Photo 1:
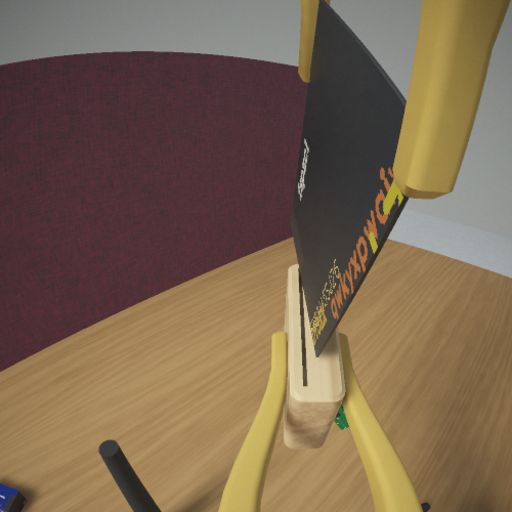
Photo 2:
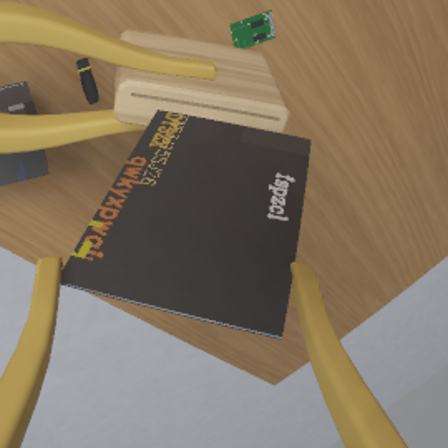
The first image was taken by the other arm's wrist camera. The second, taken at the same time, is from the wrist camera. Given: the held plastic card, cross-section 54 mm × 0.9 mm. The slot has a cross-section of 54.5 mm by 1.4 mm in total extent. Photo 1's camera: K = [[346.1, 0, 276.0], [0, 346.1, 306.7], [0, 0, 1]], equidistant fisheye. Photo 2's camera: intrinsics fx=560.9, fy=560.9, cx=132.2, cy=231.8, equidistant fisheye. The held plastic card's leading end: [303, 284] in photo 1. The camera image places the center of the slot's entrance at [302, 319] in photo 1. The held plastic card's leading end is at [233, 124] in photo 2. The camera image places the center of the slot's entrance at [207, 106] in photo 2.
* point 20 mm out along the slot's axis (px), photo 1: [307, 278]
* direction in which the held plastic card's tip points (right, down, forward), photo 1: [-0.05, 0.40, 0.92]
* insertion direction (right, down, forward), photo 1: [-0.03, 0.67, 0.74]
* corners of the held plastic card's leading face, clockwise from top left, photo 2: [161, 109], [307, 138], [306, 140], [161, 112]
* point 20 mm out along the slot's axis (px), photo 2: [214, 138]
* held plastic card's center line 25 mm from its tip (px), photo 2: [219, 163]
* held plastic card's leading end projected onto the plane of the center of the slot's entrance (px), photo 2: [229, 110]
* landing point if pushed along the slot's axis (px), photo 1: [301, 302]

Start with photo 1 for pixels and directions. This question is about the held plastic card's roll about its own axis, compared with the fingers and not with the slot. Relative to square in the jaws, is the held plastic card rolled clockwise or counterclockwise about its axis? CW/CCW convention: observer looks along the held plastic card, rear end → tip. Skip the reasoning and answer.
counterclockwise

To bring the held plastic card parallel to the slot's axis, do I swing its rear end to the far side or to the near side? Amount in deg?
18° to the far side

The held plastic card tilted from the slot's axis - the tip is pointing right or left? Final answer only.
left

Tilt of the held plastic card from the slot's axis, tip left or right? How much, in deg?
4° left

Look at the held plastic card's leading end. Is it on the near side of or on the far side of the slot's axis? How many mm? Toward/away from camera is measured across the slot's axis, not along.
8.0 mm to the far side

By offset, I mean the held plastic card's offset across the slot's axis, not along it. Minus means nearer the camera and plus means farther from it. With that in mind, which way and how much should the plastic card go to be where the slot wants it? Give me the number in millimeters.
-8.0 mm

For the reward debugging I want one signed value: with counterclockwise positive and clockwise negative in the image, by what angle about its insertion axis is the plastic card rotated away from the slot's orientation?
9°

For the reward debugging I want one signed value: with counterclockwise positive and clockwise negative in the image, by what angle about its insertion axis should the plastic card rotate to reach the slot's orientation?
-9°

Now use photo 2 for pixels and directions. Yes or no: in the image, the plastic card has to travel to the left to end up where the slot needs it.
Yes

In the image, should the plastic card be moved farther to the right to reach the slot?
No
